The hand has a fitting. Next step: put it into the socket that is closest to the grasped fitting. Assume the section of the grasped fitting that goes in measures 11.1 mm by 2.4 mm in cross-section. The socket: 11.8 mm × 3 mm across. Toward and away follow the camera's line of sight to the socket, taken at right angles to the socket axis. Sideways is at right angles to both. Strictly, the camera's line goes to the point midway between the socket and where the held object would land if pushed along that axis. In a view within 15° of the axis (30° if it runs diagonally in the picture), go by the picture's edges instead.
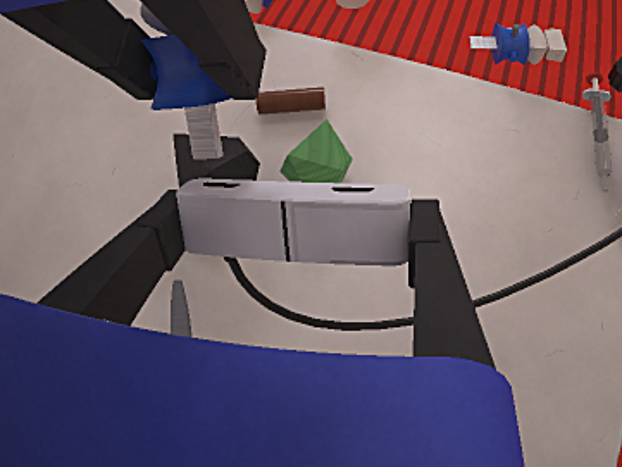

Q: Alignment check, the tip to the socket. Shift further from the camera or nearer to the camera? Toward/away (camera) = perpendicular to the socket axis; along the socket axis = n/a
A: nearer
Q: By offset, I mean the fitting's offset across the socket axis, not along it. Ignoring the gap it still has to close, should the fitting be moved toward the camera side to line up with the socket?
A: Yes
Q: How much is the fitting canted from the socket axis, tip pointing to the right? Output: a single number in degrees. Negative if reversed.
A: 5
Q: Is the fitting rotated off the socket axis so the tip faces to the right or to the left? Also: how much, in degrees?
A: 5 deg right
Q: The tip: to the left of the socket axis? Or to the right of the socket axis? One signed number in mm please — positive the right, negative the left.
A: -3.4
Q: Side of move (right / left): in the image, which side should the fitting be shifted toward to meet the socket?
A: Right
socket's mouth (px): x=220, y=184
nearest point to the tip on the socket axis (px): x=217, y=159
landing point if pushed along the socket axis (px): x=209, y=183
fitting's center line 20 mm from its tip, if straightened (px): x=201, y=94
